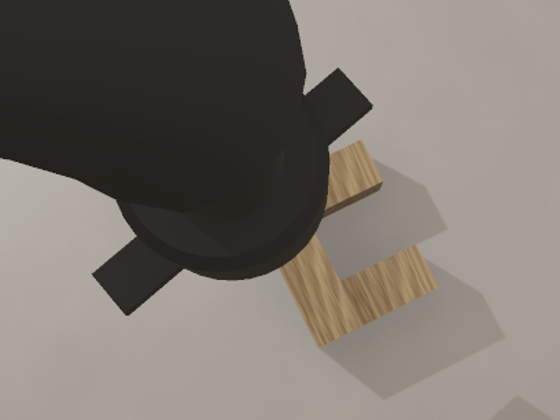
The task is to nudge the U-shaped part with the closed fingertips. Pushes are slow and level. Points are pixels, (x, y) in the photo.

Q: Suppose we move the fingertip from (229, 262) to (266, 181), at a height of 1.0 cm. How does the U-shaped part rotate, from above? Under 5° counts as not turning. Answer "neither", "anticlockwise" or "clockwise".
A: clockwise
